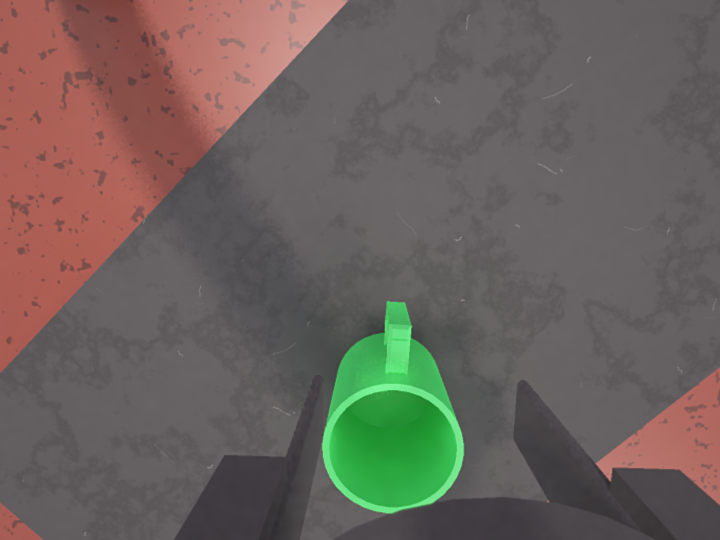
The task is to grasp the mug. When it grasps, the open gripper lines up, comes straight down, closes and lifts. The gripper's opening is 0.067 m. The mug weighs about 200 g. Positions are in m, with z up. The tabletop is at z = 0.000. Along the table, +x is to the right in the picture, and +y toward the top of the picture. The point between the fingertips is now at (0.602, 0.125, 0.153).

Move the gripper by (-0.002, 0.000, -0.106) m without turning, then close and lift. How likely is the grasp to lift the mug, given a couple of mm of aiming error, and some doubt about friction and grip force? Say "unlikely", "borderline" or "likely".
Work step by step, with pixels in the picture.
Open fingertips: (341, 322) and (453, 324)
Their height above the table: 0.047 m
Way in: clear.
The fingers overlap it by 0.027 m from their tips.
Width at the pads: 0.012 m
Once gripped, the pads press on it head-on.
Weight: about 200 g
Center of mass: (390, 397), 0.052 m horizontally from the middle of where it's gripped
The pads can hold that.
Answer: likely
